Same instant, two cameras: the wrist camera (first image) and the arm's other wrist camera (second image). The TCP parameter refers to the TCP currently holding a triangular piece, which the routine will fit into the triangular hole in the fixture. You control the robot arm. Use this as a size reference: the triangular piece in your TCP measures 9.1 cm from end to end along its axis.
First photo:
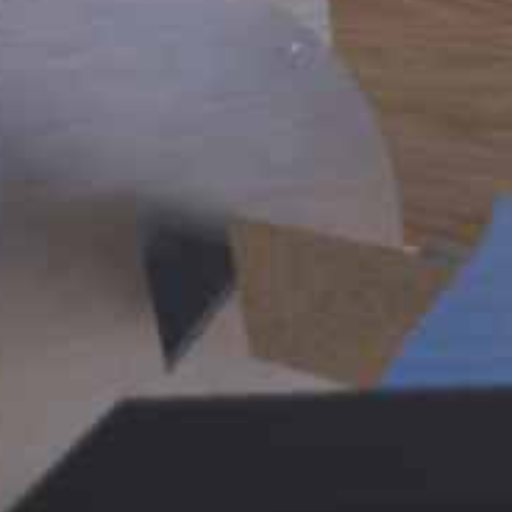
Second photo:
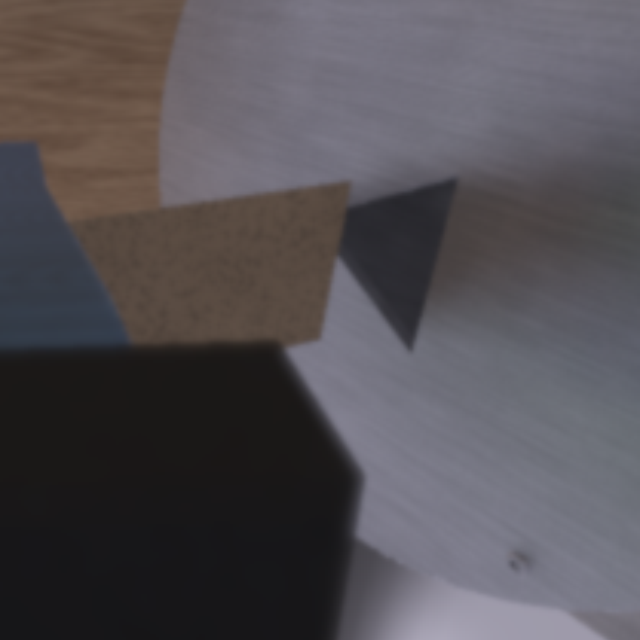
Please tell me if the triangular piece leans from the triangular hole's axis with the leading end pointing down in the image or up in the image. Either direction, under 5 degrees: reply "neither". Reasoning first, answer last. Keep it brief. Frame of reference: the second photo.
Leading end at [301, 246]
30 mm back along its center line: [181, 267]
If it were straight, that would be at [181, 263]
The difference has a component of 3.7 px down in the image
At about 5.28 px/mm, that's 3.7 / 5.28 = 0.7 mm
Its tail end leans asin(0.7 / 30) = 1° that way, so its leading end points up in the image
=> neither

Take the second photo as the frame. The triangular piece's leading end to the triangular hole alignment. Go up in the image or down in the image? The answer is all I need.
Down

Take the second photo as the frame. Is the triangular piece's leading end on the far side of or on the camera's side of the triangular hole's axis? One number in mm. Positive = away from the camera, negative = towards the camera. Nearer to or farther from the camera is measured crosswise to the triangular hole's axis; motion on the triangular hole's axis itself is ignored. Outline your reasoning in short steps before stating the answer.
The second photo: leading end at [301, 246], triangular hole at [388, 249]
The first photo: leading end at [268, 272], triangular hole at [193, 285]
Let g be the gap along the axis, d the offset away from the second photo's camera, and s the offset downward in the second photo
s ≈ -3.3 mm
In the second photo it looks 15.4 mm out along the axis: 0.65 g + 0.76 d + 0.01 s = 15.4
In the first photo it looks -7.5 mm across the axis (down is positive): -0.88 d - 0.48 s = -7.5
Solving: g = 11.7 mm, d = 10.3 mm
=> 10.3

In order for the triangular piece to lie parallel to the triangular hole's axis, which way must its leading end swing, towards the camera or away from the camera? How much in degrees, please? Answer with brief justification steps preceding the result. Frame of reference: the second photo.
If it were straight, the triangular piece would be seen about 45° from end-on
It's seen about 46° from end-on
Its tail end leans 46 - 45 = 1° away from the camera, so its leading end points towards the camera
=> Away, 1 degree
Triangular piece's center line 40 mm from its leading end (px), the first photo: [418, 308]
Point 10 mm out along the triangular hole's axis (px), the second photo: [351, 255]
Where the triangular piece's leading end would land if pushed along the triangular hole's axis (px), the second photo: [343, 239]
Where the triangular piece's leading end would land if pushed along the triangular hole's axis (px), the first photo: [230, 261]

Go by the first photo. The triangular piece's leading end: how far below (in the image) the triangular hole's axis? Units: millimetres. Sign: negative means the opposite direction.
-7.3

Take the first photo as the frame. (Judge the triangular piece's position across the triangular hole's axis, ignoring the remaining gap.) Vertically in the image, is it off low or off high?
High
